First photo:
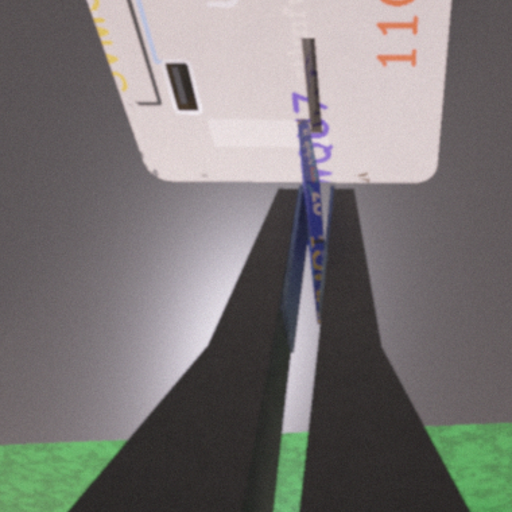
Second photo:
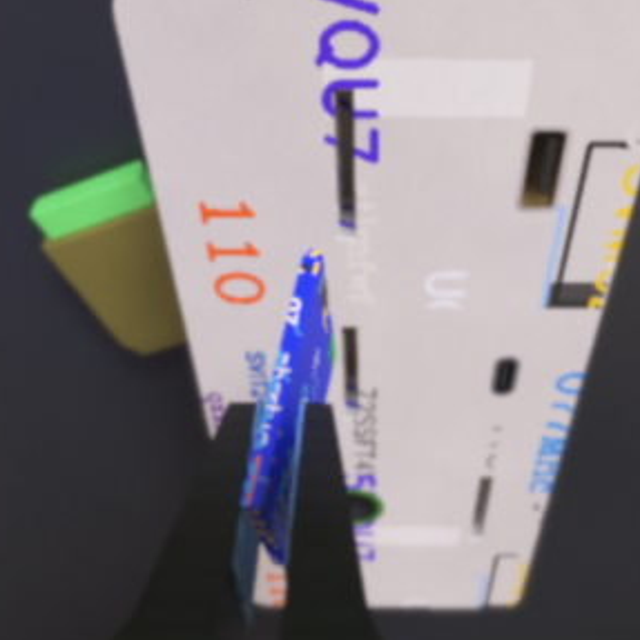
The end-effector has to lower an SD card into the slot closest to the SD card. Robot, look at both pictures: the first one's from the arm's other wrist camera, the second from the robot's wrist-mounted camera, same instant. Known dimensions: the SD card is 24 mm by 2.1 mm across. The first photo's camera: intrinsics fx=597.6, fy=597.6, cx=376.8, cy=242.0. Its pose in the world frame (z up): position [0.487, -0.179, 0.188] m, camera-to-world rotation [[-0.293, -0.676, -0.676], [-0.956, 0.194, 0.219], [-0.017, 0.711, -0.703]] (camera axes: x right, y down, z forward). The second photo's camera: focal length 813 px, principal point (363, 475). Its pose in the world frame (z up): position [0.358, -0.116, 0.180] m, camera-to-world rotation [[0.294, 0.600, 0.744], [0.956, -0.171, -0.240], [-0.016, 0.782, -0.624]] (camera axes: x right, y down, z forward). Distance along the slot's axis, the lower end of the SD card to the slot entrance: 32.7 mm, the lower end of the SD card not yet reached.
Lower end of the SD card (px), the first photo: (307, 179)
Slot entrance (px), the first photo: (312, 88)
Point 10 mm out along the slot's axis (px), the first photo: (308, 112)
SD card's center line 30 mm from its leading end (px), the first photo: (317, 251)
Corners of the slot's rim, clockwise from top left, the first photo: (301, 37), (314, 37), (322, 132), (310, 132)
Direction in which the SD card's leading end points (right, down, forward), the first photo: [-0.15, -0.45, 0.88]
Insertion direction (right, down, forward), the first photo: [0.02, -0.71, 0.70]
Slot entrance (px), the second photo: (345, 170)
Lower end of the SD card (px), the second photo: (322, 305)
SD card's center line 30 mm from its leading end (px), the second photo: (270, 523)
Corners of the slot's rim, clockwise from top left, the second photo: (333, 90), (353, 90), (355, 238), (338, 238)
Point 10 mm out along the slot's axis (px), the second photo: (343, 207)
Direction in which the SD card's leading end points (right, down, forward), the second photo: [0.18, -0.92, 0.34]
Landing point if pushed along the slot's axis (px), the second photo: (332, 168)
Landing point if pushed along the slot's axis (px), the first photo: (321, 89)

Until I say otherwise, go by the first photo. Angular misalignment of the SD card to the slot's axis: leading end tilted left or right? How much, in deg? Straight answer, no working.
Left, 5.8°

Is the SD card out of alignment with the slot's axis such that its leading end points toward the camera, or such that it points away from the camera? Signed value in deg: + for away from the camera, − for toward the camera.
+19.7

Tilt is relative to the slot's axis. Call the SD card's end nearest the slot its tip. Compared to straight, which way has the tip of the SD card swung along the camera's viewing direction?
Away from the camera
